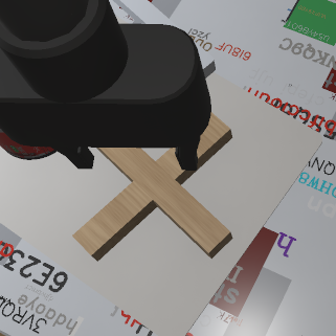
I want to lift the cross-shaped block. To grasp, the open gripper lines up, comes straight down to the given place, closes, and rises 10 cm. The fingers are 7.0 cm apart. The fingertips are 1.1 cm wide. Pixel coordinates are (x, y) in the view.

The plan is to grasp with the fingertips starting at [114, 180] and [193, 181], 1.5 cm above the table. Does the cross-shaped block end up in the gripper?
Yes.
